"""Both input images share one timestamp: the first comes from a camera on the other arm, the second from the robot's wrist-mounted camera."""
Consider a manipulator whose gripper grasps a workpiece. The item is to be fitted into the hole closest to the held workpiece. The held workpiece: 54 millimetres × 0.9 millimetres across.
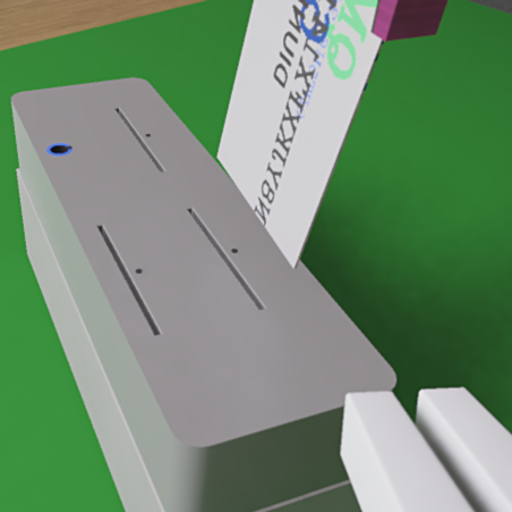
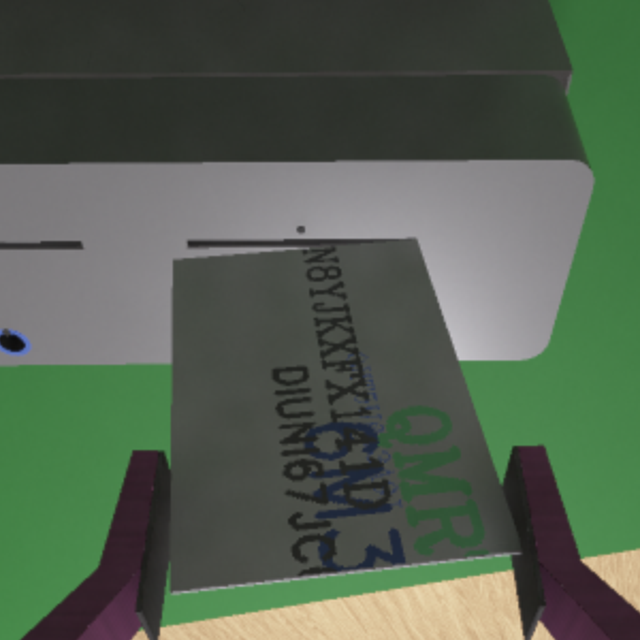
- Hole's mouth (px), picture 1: (222, 253)
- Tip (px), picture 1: (253, 208)
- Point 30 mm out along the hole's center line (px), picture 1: (231, 168)
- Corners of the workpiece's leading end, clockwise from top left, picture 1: (218, 159), (221, 159), (293, 265), (291, 265)
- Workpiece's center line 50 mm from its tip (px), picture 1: (300, 51)
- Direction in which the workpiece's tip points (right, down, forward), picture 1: [-0.15, 0.68, 0.71]
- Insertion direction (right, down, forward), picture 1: [-0.03, 0.75, 0.66]
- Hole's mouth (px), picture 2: (301, 243)
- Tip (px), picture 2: (296, 250)
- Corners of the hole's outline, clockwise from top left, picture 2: (190, 241), (412, 239), (412, 244), (191, 246)
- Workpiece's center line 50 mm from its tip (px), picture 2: (322, 407)
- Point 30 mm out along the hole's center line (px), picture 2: (299, 330)
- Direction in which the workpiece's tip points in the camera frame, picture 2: [-0.13, -0.76, 0.64]
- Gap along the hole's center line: 14 mm
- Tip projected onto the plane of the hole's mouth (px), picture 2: (297, 210)
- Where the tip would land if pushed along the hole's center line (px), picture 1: (248, 247)
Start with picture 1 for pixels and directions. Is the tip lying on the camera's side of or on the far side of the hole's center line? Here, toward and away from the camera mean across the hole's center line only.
Far side
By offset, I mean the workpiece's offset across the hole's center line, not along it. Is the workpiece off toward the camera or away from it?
away
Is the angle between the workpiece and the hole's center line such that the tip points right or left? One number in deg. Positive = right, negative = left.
-7
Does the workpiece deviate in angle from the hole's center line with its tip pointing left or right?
Left
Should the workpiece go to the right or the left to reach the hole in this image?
The left
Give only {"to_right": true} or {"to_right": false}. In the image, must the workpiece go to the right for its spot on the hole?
{"to_right": false}
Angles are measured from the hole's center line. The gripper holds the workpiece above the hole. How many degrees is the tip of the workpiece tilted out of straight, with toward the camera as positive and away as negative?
-4°
